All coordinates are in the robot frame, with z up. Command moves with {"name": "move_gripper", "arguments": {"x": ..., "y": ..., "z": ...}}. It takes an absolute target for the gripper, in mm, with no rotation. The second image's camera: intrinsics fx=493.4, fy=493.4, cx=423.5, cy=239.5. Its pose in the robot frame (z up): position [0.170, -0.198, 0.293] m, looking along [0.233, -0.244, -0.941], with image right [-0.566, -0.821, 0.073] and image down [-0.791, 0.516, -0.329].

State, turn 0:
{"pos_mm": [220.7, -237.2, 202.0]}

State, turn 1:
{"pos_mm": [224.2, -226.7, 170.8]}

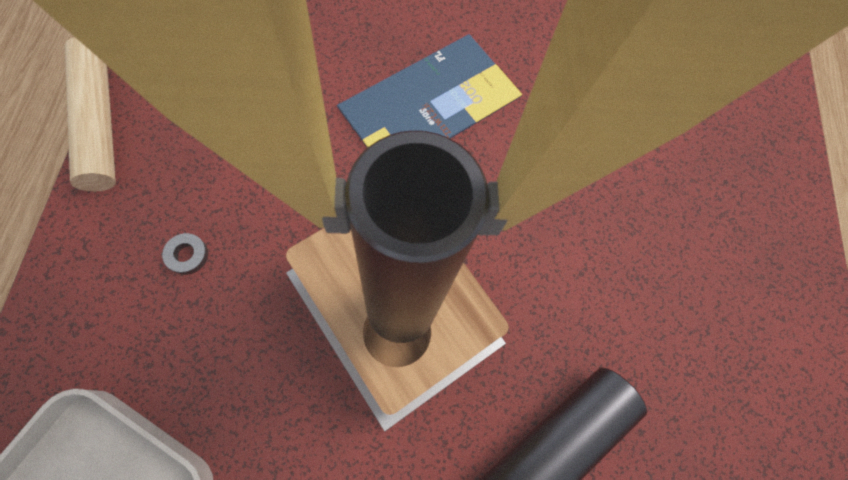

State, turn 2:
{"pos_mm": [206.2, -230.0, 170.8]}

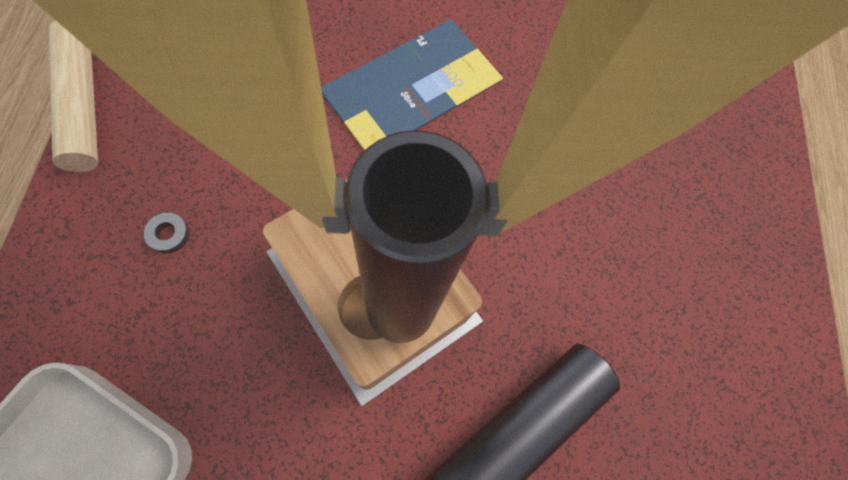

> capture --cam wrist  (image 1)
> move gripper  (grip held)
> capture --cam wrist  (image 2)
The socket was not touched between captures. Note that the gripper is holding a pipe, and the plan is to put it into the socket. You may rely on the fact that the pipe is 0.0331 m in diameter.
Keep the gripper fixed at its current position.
{"name": "move_gripper", "arguments": {"x": 206.2, "y": -230.0, "z": 170.8}}

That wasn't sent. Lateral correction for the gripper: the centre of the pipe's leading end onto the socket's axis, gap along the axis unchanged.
{"name": "move_gripper", "arguments": {"x": 216.8, "y": -219.8, "z": 170.8}}

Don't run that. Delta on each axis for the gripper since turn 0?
[-14.5, 7.2, -31.2]
